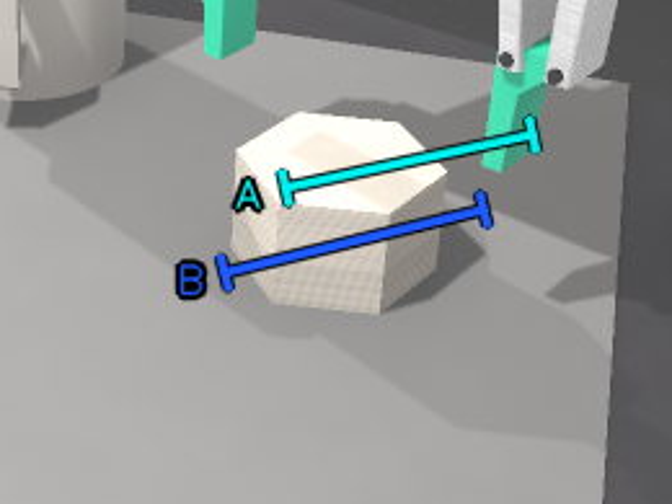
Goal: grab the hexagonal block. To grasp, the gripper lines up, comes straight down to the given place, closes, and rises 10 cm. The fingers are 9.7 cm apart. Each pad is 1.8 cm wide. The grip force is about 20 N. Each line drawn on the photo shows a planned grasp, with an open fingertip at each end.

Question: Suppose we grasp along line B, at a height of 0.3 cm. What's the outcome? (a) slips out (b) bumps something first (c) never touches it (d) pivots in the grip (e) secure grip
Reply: e
